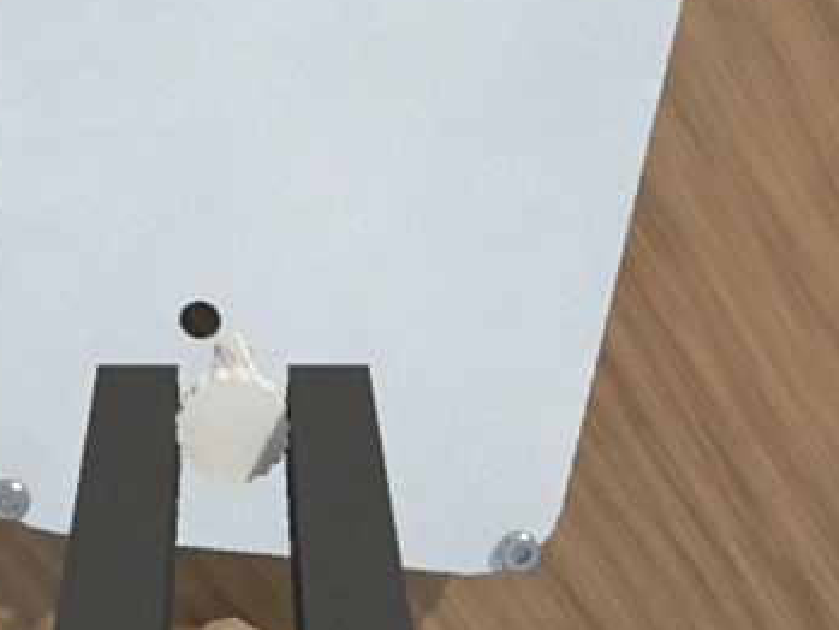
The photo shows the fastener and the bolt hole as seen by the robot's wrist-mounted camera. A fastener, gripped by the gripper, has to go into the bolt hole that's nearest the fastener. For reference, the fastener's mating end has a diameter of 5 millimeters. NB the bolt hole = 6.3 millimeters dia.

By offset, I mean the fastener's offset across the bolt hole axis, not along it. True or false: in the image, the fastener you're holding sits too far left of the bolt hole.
False
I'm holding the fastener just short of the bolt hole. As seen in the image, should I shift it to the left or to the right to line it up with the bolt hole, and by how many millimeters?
To the left, 4.9 mm
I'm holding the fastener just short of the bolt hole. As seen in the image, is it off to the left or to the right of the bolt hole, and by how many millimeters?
To the right, 4.9 mm
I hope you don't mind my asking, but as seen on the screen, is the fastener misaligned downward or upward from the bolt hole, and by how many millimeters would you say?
Upward, 0.6 mm
